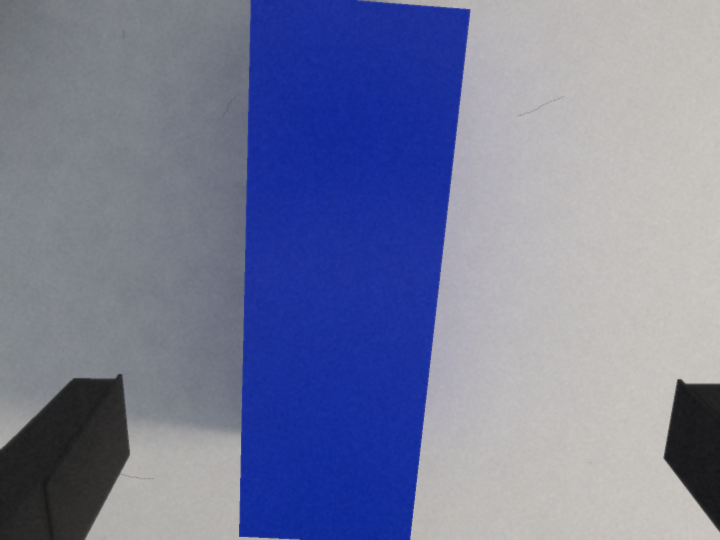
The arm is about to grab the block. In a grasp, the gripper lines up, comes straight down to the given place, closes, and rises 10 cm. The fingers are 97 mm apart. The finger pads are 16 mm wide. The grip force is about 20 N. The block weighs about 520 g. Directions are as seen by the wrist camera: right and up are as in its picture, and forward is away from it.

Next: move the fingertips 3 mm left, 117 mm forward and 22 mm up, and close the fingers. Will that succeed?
Yes.

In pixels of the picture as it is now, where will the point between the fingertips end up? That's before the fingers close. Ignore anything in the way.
(371, 282)

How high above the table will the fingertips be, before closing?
25 mm

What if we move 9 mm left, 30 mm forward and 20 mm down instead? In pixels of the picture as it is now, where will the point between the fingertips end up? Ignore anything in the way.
(353, 480)

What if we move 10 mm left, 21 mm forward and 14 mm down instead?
(348, 462)

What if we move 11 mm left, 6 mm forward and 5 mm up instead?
(341, 383)

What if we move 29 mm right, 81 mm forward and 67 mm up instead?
(481, 131)
